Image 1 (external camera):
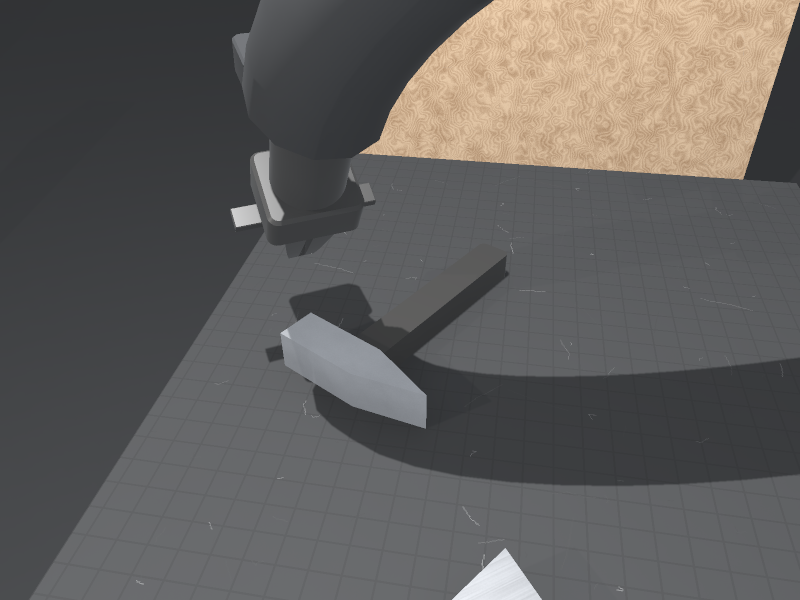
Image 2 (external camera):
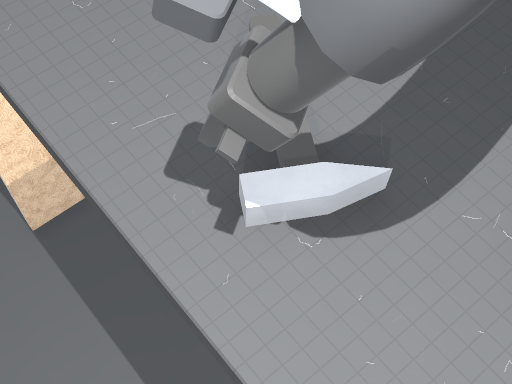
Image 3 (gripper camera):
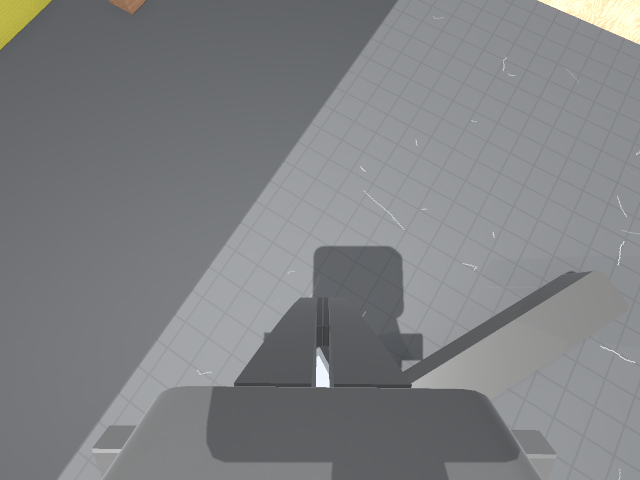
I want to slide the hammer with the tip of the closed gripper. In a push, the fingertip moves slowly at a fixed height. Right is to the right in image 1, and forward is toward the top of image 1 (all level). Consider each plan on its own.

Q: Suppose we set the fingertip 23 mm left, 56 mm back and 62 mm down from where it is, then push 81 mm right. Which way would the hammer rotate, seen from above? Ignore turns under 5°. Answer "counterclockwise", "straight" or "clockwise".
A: clockwise

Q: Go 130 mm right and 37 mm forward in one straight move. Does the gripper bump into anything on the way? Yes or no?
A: No

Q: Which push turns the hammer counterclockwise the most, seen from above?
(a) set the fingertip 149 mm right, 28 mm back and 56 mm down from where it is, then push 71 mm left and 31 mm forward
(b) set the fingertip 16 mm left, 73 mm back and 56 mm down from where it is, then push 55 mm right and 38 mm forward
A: (a)

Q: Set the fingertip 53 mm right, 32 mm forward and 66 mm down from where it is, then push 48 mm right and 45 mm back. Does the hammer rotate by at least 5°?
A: Yes

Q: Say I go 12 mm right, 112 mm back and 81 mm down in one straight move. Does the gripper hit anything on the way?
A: Yes.

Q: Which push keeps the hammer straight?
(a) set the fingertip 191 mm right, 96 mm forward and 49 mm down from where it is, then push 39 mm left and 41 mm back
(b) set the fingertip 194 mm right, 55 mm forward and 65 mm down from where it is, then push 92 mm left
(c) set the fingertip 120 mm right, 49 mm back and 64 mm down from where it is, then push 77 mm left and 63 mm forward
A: (a)

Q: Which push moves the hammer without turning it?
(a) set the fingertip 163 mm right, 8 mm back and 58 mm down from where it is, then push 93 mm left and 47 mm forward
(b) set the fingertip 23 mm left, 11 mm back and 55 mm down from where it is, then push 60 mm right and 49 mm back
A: (b)

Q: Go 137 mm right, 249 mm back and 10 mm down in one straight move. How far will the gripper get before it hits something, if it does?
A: All the way

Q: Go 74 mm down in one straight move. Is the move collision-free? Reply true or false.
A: false
